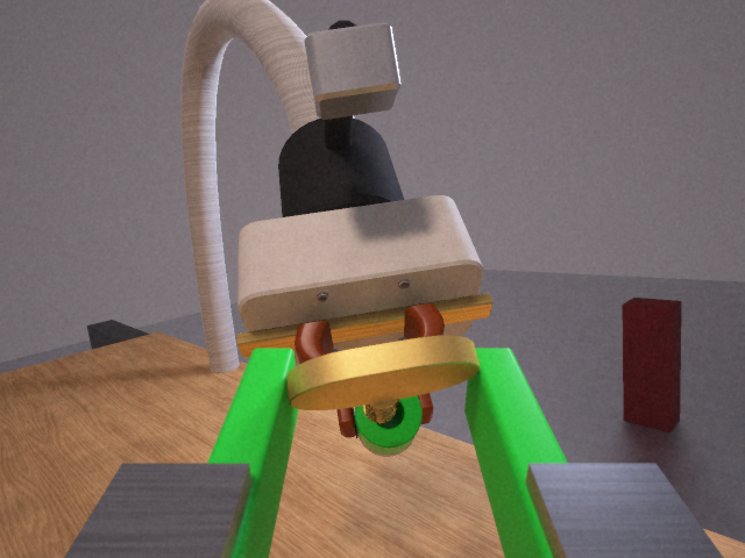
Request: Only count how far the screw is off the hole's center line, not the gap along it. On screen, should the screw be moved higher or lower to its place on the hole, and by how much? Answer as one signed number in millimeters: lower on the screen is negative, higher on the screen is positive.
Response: +3.6 mm
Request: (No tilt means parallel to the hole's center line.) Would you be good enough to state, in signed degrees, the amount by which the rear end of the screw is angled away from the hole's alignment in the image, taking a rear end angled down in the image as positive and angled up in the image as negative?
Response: +2°
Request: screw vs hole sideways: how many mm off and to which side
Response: 3.5 mm, left
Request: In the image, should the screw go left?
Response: No
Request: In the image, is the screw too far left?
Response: Yes
